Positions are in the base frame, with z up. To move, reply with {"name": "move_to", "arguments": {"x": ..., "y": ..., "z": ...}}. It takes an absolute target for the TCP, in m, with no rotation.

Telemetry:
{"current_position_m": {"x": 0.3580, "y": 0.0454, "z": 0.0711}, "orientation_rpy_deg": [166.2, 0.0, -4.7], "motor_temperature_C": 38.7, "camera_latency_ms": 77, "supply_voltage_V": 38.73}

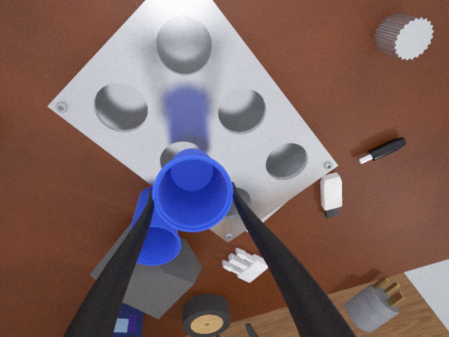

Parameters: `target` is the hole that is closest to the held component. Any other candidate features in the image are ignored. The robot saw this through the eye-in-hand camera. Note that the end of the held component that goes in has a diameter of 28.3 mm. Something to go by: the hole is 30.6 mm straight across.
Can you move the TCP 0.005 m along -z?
{"name": "move_to", "arguments": {"x": 0.3580, "y": 0.0454, "z": 0.0661}}
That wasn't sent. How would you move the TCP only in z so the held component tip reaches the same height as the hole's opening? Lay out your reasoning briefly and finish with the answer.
Now at {"x": 0.3580, "y": 0.0454, "z": 0.0711}
Move by {"x": 0.0000, "y": 0.0000, "z": -0.0141}
x: 0.3580 + 0.0000 = 0.3580
y: 0.0454 + 0.0000 = 0.0454
z: 0.0711 - 0.0141 = 0.0570
Final answer: {"name": "move_to", "arguments": {"x": 0.3580, "y": 0.0454, "z": 0.0570}}
